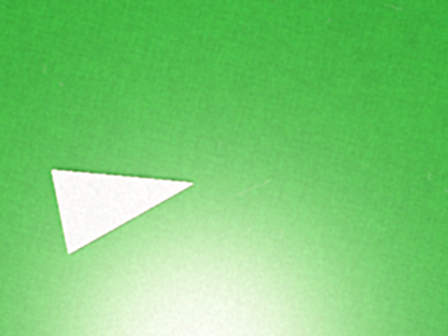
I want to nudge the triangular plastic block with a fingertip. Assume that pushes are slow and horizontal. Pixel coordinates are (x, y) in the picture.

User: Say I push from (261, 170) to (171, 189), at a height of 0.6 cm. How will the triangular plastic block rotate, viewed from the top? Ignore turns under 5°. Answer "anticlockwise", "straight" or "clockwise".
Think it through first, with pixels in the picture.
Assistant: In the picture, it goes mostly left.
The center of mass is at (105, 203).
The push's line passes through the center of mass.
Pushing left, through the center of mass, slides it with almost no turn.
Answer: straight
